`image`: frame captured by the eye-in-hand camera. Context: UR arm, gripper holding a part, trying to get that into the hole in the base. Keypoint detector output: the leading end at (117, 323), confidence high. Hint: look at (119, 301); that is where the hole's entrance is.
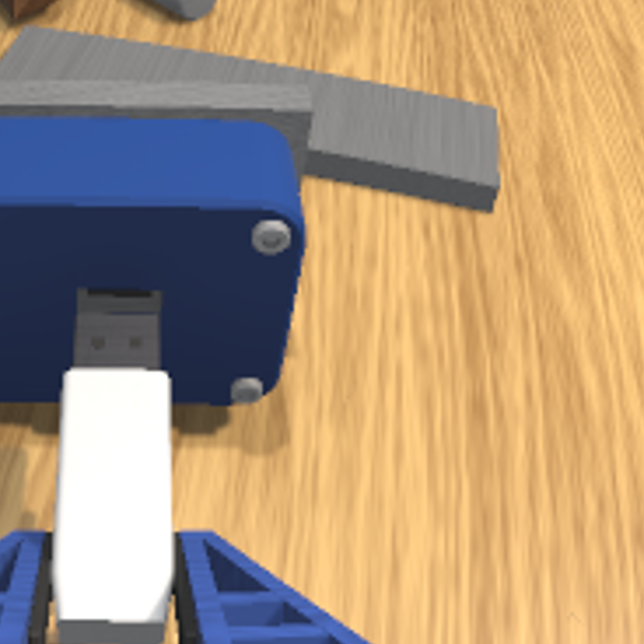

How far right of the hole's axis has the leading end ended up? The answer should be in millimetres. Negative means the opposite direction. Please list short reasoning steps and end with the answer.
Leading end at (117, 323), hole at (119, 301)
Gap along the axis ≈ 4.3 mm
Pushed straight in, it lands at (117, 302)
Its miss has a component of 1.6 px left
Scale that way ≈ 6.76 px/mm
Offset = 1.6 / 6.76 = 0.2 mm
So: -0.2
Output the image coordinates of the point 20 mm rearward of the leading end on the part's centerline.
(115, 435)
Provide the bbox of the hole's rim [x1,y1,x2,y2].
[76, 288, 162, 314]
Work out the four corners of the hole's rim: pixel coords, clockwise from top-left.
(76, 288), (162, 289), (161, 314), (76, 313)
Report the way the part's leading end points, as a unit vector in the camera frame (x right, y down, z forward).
[0.02, -0.72, 0.69]
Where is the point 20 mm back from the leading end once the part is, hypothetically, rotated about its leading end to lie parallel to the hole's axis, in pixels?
(115, 435)
